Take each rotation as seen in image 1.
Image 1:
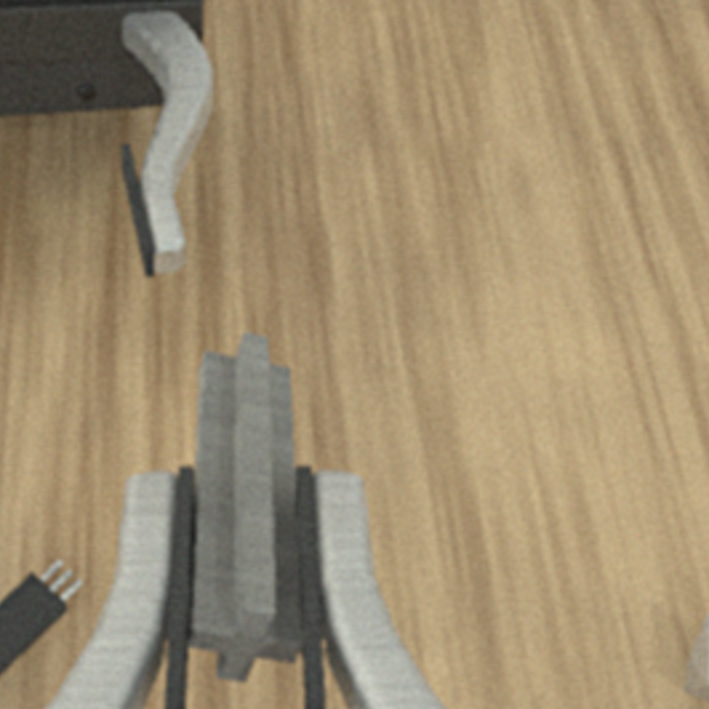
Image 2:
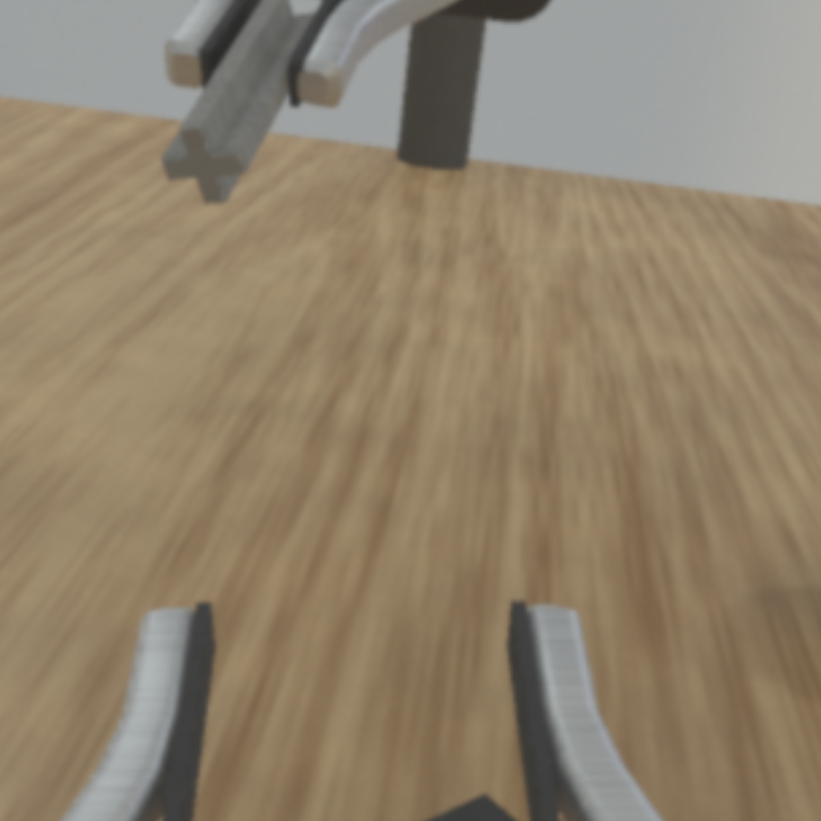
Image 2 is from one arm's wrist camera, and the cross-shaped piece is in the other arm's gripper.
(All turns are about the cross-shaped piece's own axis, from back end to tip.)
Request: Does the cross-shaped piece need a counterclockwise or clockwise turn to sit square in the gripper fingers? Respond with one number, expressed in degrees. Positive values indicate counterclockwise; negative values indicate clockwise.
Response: 14
